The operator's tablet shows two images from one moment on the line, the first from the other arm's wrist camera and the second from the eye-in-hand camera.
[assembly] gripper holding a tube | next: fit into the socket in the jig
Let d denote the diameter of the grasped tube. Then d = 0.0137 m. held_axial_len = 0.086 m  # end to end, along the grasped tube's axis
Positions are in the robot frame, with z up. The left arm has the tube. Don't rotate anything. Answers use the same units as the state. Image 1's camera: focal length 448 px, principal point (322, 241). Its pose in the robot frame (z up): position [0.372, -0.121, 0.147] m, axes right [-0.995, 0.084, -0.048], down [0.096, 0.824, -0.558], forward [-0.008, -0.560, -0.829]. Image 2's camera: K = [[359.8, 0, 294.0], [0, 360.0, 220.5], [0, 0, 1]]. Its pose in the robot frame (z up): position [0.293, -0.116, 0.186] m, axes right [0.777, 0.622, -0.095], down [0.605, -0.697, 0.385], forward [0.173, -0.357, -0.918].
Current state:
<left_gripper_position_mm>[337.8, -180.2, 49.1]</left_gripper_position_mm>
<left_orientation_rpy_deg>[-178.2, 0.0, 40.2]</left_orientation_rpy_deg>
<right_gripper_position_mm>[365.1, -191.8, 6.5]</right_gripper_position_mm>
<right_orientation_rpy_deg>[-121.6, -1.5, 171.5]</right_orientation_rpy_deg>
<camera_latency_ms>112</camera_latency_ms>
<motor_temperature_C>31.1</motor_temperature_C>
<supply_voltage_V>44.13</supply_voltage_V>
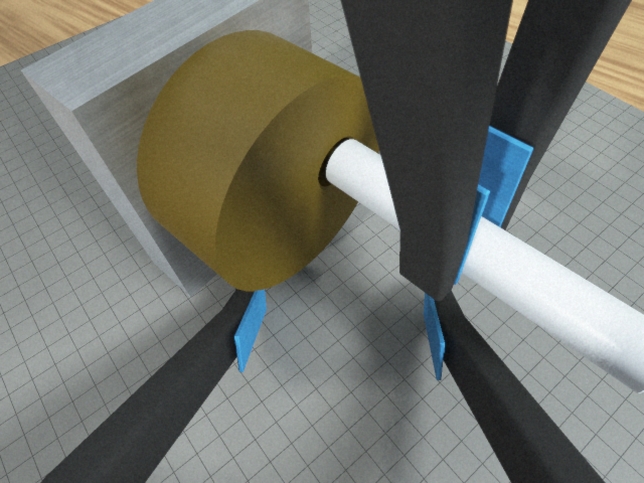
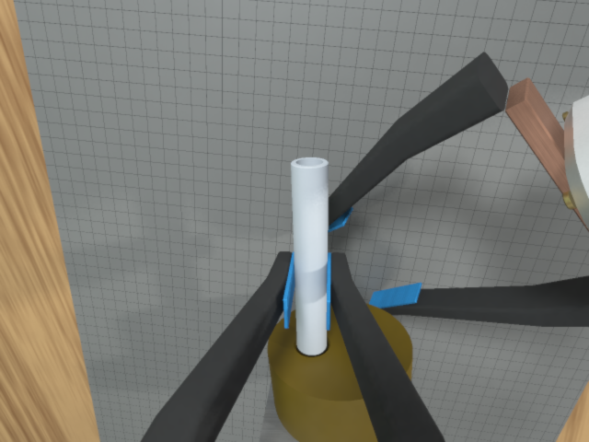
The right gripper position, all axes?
[365.1, -191.8, 6.5]
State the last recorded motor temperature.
31.1 C
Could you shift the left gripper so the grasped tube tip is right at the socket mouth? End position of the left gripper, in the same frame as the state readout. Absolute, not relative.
[339.1, -181.7, 46.8]
